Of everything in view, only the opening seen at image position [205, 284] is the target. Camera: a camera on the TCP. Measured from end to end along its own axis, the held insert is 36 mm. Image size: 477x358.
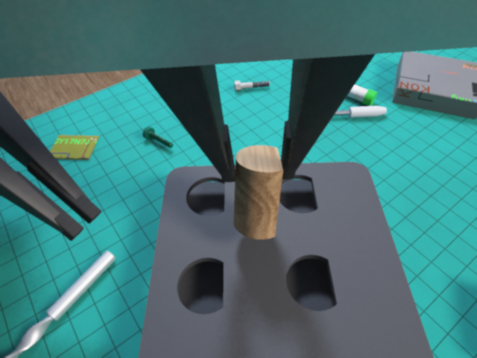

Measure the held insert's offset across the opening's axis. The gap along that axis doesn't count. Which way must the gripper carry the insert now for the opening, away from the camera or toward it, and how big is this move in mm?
Toward the camera, 23.6 mm.

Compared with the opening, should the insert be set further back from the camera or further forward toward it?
Further forward

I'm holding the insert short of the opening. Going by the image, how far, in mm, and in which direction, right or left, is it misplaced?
28.2 mm, right

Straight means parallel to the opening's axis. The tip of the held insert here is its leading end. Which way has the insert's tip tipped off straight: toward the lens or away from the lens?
Toward the lens, by 19.5°.

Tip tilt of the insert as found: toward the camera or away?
As found, the tip is tilted 19.5° toward the camera.

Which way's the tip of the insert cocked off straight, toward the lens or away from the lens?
Toward

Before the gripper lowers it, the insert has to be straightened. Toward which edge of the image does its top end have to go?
Left

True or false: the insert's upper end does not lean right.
false

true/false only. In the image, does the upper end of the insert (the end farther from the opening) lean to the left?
false
